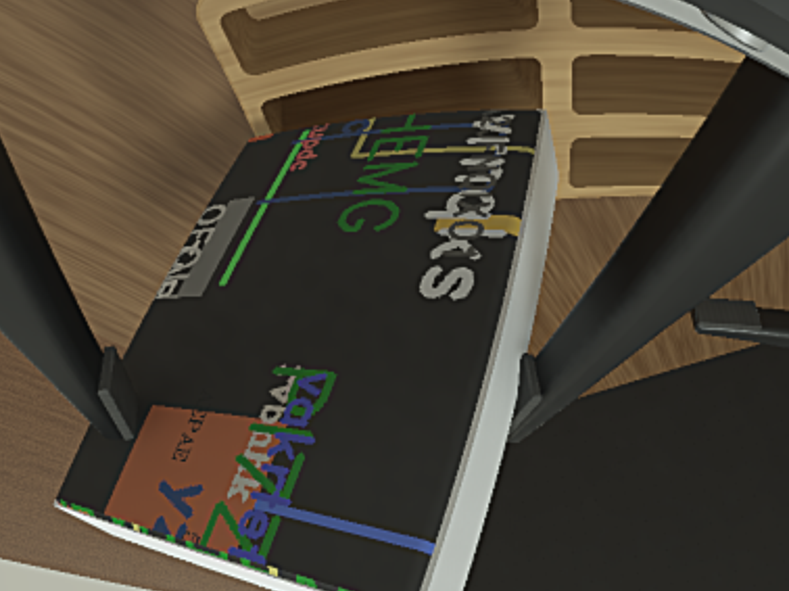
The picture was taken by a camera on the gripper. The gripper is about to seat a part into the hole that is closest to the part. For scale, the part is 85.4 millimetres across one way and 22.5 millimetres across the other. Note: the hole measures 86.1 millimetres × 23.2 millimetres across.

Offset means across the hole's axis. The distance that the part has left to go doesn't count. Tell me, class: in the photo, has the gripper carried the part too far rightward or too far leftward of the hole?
It has carried it too far leftward.

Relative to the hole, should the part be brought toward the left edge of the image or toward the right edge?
It should be brought toward the right edge.

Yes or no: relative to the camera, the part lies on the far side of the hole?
No

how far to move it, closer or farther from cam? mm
farther, 4.4 mm

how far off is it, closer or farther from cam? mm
closer, 4.4 mm

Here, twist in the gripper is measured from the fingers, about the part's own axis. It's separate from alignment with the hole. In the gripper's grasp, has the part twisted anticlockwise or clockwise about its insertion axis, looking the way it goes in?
Anticlockwise

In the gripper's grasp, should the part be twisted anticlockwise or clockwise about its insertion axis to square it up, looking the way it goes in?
Clockwise

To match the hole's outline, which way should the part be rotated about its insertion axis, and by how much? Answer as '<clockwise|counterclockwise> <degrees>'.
clockwise 9

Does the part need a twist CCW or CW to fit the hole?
It needs a 9° twist CW.

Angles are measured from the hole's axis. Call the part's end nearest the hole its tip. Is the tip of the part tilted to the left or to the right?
The tip is tilted to the right.

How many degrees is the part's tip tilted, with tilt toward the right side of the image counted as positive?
21°

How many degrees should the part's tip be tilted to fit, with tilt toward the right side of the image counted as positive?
-21°
